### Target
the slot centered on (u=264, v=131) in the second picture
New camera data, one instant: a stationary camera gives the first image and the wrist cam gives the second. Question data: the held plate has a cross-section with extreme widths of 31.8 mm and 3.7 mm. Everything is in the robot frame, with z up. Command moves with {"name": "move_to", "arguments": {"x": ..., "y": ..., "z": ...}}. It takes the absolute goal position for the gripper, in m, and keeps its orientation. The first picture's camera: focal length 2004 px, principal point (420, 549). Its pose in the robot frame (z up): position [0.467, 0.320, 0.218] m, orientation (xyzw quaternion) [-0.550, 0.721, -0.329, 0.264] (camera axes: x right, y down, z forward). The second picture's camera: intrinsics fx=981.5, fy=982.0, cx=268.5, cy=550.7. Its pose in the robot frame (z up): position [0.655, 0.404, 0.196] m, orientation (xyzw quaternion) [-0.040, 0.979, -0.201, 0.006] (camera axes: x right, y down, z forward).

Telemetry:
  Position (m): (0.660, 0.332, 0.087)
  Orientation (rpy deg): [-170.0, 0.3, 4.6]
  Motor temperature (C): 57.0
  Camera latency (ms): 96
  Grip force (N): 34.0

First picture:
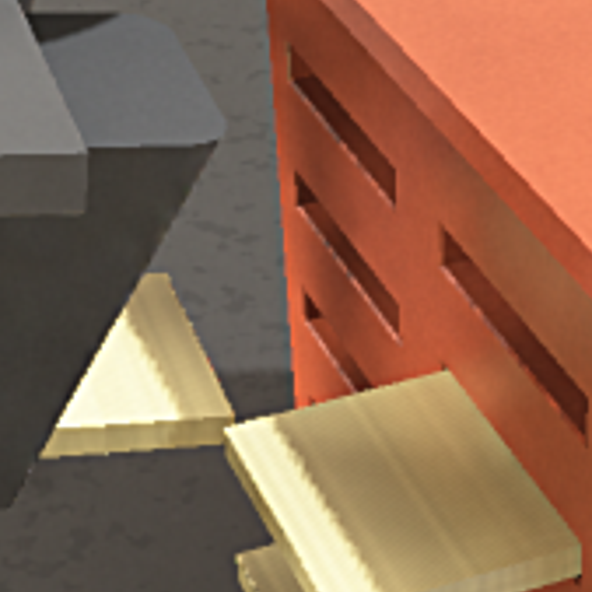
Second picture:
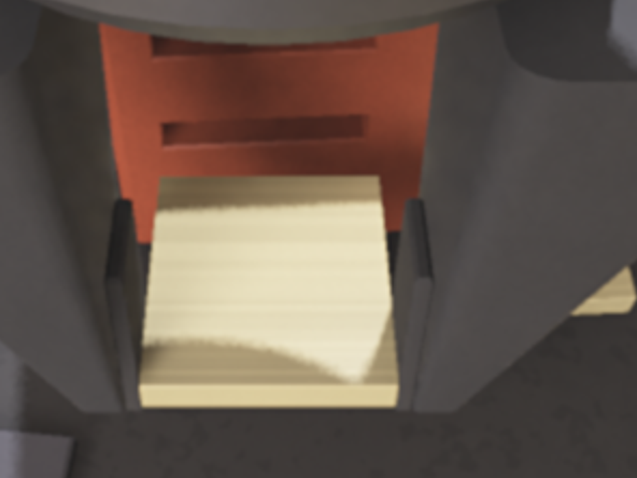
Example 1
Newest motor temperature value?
57.0 C
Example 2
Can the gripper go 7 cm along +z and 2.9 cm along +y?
{"name": "move_to", "arguments": {"x": 0.660, "y": 0.361, "z": 0.157}}
